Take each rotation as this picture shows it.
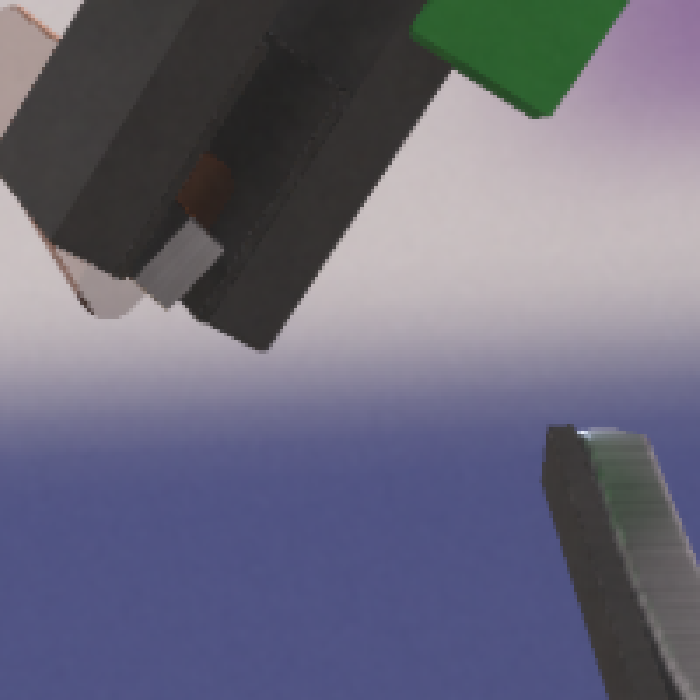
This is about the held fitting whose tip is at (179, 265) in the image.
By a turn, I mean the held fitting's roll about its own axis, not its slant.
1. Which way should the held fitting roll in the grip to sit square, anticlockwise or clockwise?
anticlockwise
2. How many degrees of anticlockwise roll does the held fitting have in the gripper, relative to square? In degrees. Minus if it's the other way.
-12.1
